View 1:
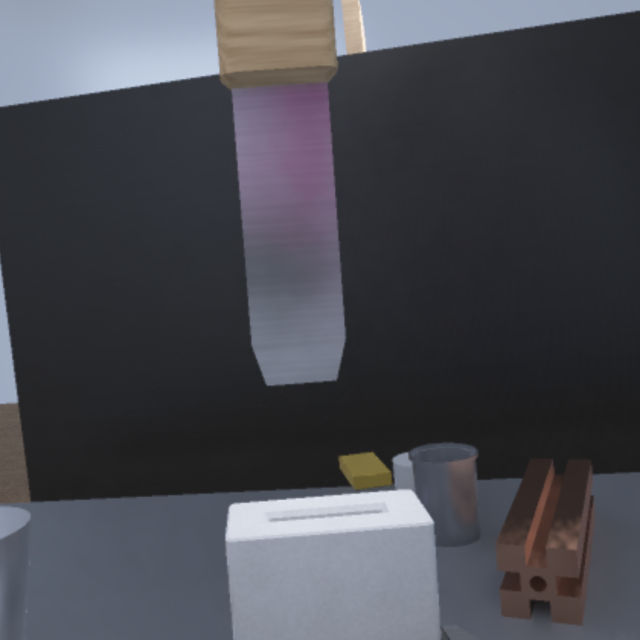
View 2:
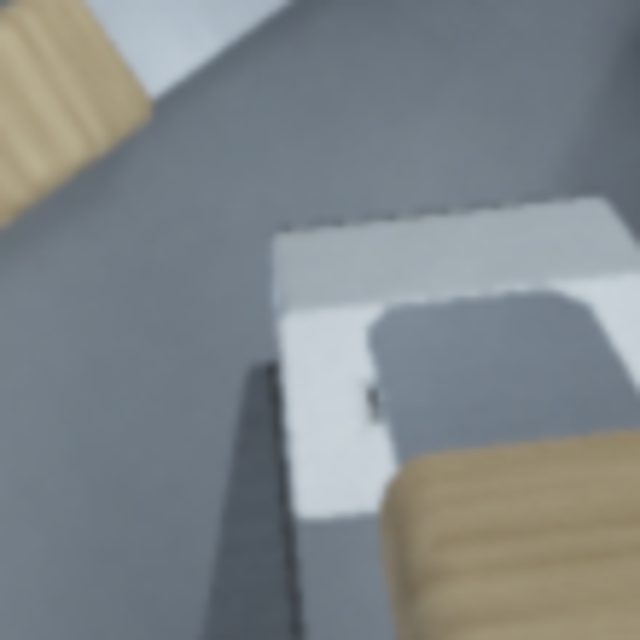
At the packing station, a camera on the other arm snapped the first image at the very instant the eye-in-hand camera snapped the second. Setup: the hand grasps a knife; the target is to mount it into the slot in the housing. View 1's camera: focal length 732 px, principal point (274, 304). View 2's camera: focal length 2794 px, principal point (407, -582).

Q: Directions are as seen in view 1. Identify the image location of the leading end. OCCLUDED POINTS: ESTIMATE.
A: (301, 382)
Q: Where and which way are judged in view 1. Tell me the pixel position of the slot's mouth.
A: (325, 512)
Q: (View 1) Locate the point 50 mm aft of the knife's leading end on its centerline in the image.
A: (282, 121)
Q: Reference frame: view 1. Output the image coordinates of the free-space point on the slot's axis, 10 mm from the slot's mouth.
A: (321, 456)
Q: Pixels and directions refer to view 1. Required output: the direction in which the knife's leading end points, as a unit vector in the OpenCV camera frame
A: [0.08, 1.00, 0.06]
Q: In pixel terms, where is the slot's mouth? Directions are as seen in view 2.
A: (481, 395)
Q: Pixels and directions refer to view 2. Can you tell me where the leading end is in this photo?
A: (468, 299)
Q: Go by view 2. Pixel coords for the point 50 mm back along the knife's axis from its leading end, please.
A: (542, 480)
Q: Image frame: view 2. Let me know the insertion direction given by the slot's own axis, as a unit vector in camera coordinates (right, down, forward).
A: [-0.07, 0.08, 0.99]
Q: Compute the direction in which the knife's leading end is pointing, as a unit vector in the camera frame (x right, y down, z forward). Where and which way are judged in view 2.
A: [-0.07, 0.08, 0.99]
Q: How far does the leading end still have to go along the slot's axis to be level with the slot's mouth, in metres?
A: 0.021 m
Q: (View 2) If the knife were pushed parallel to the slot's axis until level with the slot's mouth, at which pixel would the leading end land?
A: (446, 245)
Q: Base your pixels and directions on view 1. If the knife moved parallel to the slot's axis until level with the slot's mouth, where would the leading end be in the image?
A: (309, 489)
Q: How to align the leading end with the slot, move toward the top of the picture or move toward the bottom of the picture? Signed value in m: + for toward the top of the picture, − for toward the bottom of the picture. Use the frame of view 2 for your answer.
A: -0.013
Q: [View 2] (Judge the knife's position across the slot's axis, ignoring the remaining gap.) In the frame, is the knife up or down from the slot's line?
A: It's up from the line in the frame.
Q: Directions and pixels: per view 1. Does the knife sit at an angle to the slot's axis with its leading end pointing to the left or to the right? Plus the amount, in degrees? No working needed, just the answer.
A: 0 degrees
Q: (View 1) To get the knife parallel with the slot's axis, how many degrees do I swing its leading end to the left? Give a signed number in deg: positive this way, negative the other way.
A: 0
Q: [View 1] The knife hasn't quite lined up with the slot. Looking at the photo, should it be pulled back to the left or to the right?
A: It should be pulled back to the right.
